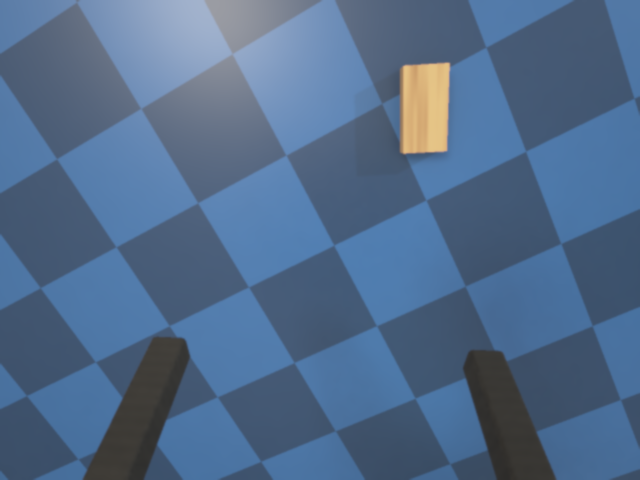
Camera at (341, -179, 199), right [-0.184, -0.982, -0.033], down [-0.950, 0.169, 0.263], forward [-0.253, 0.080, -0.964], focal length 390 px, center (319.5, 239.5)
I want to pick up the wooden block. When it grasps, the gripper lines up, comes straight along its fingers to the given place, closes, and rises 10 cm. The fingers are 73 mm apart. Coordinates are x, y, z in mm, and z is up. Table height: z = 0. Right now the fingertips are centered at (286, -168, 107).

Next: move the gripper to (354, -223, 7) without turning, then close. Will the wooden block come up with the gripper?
Yes.

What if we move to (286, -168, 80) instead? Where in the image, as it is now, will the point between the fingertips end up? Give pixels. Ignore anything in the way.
(327, 308)

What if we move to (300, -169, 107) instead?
(322, 304)

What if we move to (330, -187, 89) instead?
(366, 167)

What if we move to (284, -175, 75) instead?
(349, 305)
